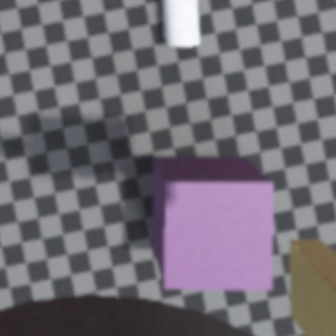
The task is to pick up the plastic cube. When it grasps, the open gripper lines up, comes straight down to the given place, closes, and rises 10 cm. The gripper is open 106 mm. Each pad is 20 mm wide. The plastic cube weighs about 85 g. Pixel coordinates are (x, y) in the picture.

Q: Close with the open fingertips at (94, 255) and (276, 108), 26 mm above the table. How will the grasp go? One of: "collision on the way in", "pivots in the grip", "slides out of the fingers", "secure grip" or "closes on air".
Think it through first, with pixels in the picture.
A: Way in: clear.
The fingers overlap it by 19 mm from their tips.
They meet a corner or a slope.
That's too steep for friction to hold.
Answer: slides out of the fingers
